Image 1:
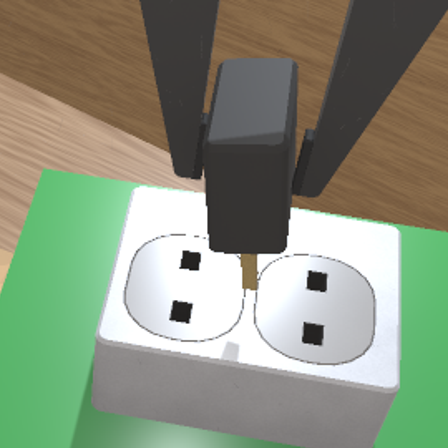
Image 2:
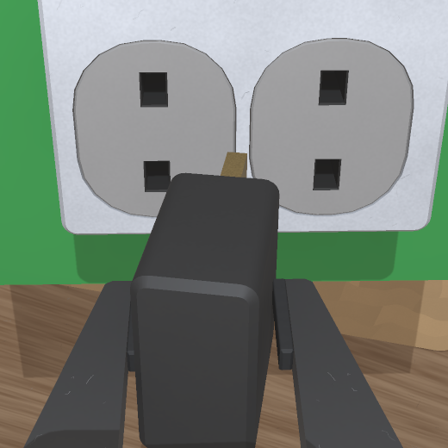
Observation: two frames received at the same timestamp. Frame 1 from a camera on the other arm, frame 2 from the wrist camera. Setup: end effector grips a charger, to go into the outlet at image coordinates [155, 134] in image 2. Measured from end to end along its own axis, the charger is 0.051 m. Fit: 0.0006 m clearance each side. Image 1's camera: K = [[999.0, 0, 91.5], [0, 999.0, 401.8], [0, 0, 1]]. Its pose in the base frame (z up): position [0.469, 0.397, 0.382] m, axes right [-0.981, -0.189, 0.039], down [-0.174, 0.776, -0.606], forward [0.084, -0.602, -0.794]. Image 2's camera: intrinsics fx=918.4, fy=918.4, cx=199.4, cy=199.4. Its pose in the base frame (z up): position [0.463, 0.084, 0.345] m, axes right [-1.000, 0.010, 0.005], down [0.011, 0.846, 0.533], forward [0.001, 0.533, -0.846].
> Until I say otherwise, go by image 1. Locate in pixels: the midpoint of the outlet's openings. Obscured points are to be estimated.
(186, 285)

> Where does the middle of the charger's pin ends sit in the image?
(253, 255)

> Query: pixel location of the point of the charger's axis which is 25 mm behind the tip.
(252, 184)

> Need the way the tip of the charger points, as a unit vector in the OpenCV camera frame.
[0.13, 0.63, 0.76]

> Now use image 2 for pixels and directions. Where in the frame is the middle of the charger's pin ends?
(236, 211)

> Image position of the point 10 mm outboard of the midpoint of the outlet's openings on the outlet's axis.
(153, 156)

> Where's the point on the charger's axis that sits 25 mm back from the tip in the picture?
(218, 283)

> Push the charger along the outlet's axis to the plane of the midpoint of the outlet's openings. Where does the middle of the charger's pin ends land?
(233, 157)

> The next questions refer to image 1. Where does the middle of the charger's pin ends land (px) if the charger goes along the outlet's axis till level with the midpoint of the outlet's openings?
(241, 309)

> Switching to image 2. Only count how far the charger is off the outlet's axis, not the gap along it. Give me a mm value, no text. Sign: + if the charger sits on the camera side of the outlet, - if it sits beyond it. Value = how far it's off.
-6.0

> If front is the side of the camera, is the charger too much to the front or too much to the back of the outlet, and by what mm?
Too much to the back, 6.0 mm.

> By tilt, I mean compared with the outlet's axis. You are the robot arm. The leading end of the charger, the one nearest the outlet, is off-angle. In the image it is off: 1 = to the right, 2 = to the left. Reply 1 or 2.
1

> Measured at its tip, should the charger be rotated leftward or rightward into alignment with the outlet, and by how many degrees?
Leftward, 10°

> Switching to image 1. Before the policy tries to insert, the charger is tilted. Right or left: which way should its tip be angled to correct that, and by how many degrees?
Left, 10 degrees

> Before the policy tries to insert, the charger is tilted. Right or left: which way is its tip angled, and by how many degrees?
Right, 10 degrees
